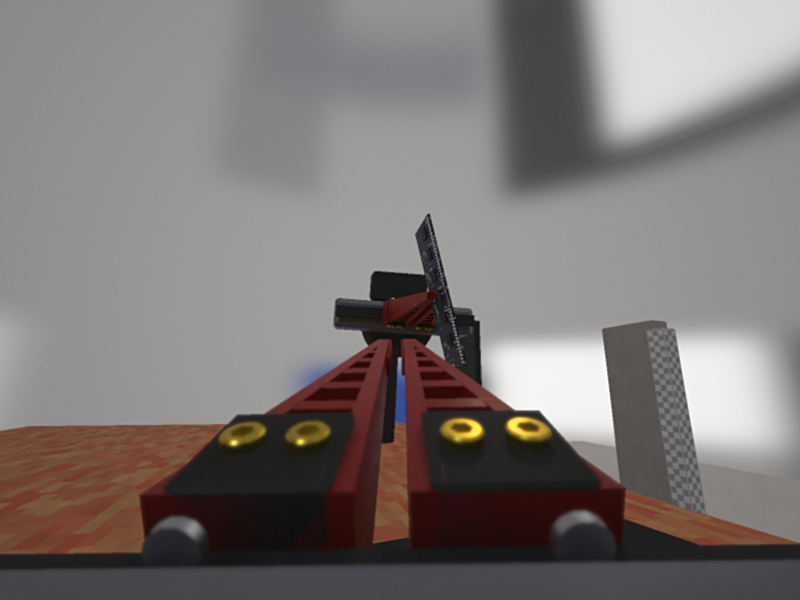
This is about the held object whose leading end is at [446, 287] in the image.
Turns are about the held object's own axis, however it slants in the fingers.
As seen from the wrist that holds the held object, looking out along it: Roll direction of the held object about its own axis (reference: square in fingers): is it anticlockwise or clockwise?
clockwise
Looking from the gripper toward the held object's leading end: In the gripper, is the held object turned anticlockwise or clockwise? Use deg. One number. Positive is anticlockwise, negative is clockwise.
-15.7
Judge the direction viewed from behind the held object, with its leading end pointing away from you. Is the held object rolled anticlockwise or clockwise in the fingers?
clockwise
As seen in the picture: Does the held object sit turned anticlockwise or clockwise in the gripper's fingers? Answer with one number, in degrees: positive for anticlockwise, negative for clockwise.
+15.7
